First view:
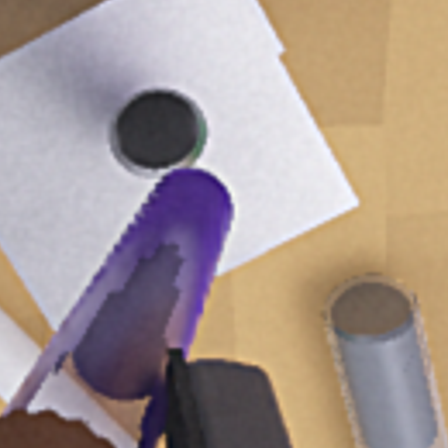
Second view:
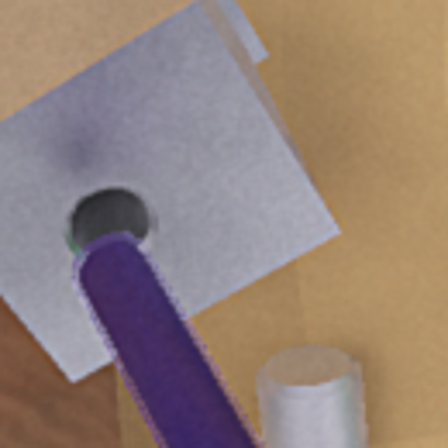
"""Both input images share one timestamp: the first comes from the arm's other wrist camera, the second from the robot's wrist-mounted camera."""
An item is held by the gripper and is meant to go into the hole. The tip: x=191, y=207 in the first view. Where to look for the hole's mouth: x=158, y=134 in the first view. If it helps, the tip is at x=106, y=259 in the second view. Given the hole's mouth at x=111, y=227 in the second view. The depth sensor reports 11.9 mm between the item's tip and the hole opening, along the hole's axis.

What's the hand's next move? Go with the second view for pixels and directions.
Tilt the item's back end 12.1 degrees left and 17.7 degrees towards the camera, pivoting on its tip. Move the item 1.5 mm right and 3.7 mm away from the camera. Then slide it straight in.
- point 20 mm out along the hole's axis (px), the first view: x=185, y=214
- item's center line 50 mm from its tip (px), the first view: x=125, y=342
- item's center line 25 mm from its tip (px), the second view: x=201, y=428
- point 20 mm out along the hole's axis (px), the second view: x=135, y=322
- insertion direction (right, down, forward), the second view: [-0.09, -0.55, 0.83]
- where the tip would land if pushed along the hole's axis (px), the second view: x=93, y=205
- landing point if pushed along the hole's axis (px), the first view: x=175, y=160
